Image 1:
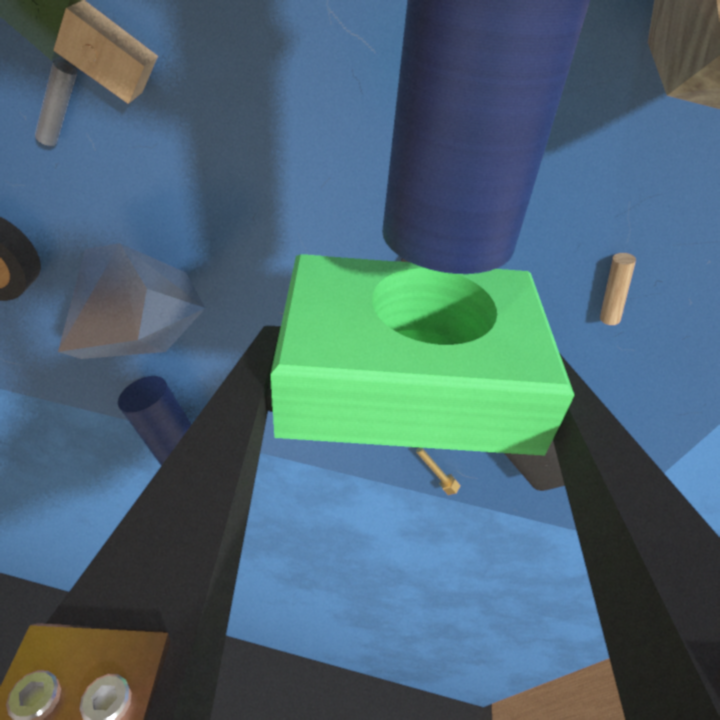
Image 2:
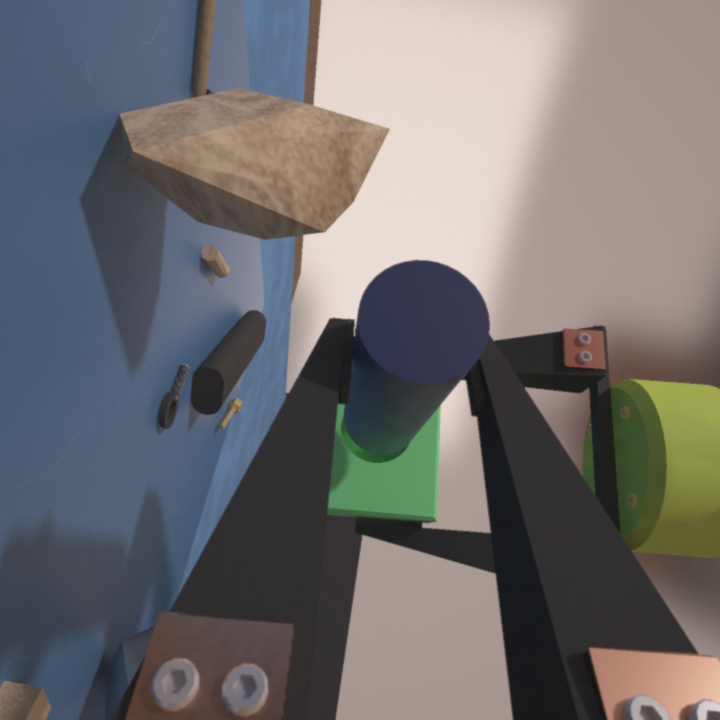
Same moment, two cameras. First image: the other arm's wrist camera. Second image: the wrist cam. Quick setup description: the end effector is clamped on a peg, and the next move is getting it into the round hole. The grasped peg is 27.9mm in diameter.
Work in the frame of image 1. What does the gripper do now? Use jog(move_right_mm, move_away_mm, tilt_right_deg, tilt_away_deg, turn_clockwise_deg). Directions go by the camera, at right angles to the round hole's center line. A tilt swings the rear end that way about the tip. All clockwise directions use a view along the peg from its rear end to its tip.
jog(0.0, 0.0, 0, 0, 0)
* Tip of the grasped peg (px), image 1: [448, 236]
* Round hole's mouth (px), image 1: [434, 303]
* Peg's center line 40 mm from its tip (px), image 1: [492, 17]
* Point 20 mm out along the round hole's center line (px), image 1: [450, 226]
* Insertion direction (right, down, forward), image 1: [-0.07, 0.73, 0.68]
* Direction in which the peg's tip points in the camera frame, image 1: [-0.07, 0.73, 0.68]
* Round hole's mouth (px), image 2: [377, 426]
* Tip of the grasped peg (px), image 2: [381, 416]
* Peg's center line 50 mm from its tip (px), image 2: [398, 376]
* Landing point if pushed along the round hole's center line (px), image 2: [377, 426]
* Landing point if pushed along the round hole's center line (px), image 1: [434, 303]
